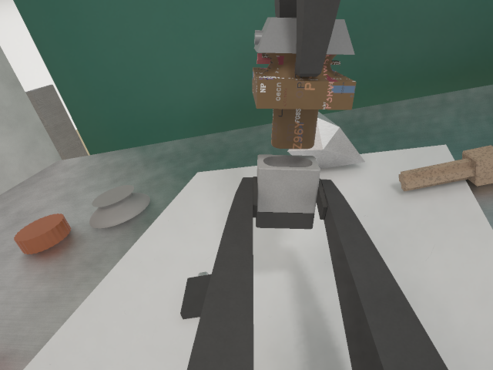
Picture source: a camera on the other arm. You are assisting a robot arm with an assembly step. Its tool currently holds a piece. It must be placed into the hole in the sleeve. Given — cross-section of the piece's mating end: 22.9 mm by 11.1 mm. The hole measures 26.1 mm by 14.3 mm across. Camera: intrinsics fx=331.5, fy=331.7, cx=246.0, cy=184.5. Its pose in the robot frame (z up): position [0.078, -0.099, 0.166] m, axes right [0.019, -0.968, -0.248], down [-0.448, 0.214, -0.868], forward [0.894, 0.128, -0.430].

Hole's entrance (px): (287, 161)
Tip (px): (292, 145)
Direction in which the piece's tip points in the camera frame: [-0.02, 0.89, 0.45]
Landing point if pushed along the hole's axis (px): (291, 158)
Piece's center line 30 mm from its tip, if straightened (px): (297, 87)
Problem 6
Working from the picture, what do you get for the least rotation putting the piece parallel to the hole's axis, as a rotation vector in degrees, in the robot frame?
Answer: [0, 0, 0]
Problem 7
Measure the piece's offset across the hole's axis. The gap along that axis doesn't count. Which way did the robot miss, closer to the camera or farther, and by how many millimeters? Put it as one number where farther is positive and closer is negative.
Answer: +5 mm
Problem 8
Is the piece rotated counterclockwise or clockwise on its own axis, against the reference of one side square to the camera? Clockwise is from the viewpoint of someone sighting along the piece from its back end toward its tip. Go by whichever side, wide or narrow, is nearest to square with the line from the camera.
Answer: Counterclockwise
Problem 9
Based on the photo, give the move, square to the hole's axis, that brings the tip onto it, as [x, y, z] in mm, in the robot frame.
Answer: [-4.7, 2.2, 0.6]
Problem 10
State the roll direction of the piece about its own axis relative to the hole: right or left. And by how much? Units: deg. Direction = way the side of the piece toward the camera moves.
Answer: Right, 3 deg
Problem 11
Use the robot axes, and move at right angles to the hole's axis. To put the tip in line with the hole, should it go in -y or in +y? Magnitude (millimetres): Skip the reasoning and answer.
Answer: +y, 2 mm
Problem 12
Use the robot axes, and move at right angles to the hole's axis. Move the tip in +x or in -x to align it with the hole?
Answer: -x
